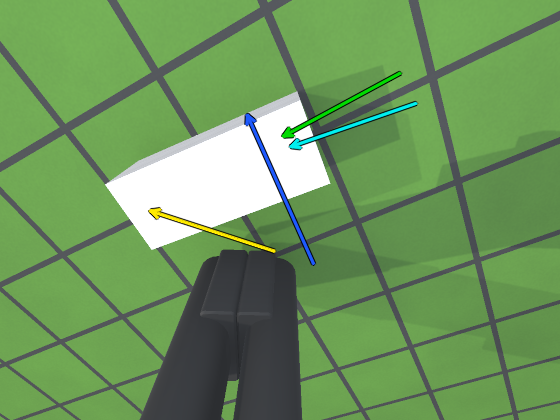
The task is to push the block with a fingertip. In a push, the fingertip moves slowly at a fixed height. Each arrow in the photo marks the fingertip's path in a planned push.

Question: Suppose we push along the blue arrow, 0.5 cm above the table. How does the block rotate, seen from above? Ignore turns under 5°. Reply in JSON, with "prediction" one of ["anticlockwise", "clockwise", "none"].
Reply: {"prediction": "anticlockwise"}
